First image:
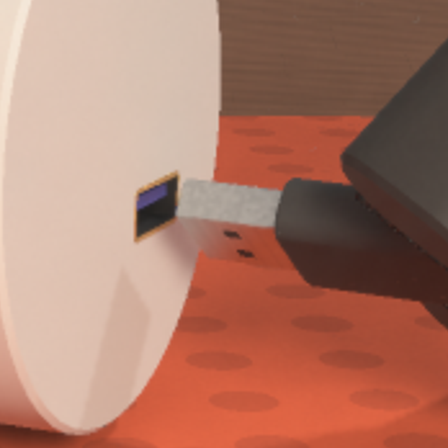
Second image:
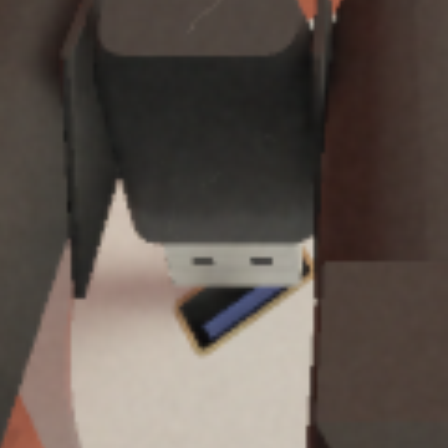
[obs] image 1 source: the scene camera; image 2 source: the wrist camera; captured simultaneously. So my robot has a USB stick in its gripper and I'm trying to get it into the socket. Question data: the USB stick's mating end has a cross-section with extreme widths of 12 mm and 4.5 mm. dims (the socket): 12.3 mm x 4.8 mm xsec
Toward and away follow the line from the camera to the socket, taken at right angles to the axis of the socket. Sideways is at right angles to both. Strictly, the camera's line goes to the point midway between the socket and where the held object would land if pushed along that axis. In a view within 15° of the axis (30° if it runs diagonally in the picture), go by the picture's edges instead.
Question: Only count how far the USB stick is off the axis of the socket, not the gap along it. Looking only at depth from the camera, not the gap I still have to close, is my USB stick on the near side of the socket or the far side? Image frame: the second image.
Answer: It's on the far side.
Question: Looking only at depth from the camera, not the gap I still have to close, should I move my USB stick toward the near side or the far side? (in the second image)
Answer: Toward the near side.
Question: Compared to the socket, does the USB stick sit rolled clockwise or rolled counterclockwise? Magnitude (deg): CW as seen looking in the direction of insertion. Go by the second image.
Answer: 35° clockwise
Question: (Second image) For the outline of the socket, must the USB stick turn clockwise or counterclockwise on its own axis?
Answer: counterclockwise
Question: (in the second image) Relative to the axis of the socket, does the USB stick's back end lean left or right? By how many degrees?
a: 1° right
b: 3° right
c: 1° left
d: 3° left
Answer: b
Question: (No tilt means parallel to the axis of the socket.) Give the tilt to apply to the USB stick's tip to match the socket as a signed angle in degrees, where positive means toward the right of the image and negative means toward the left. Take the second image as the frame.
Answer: +3°
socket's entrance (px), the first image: [156, 206]
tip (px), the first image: [195, 218]
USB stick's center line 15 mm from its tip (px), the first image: [324, 235]
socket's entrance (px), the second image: [245, 289]
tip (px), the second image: [238, 261]
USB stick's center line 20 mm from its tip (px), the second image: [222, 163]
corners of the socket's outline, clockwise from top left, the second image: [177, 307], [286, 229], [313, 271], [201, 352]
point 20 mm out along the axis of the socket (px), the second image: [220, 203]
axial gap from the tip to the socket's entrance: 4.7 mm
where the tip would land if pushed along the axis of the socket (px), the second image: [243, 280]
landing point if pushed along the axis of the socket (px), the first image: [155, 213]
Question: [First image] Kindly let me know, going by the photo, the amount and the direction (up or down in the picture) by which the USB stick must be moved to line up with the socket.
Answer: Up, 0.8 mm
